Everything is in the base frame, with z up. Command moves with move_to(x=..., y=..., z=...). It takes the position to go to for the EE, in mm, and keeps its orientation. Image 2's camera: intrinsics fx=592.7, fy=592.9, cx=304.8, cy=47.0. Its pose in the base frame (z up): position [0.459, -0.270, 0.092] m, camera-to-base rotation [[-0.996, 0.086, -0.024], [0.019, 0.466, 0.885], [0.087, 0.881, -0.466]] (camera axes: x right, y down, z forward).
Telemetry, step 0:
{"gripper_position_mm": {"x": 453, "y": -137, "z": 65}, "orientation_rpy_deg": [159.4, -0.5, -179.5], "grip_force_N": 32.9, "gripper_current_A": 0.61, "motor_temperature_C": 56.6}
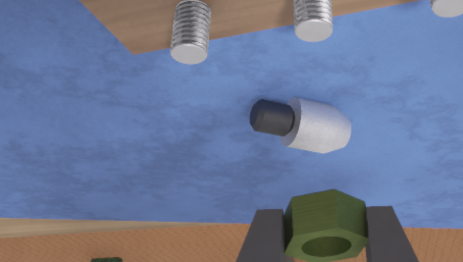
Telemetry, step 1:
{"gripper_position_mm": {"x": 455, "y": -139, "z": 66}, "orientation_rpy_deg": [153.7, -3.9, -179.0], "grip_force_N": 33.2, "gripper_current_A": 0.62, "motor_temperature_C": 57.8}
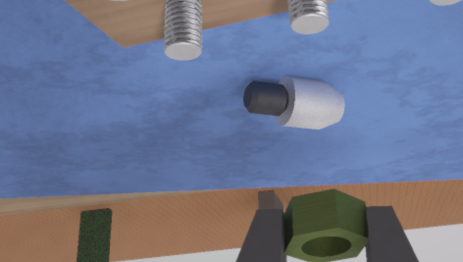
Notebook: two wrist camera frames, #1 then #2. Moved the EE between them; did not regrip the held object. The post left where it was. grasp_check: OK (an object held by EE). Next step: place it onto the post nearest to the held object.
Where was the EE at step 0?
{"x": 453, "y": -137, "z": 65}
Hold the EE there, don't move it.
move_to(x=455, y=-139, z=66)
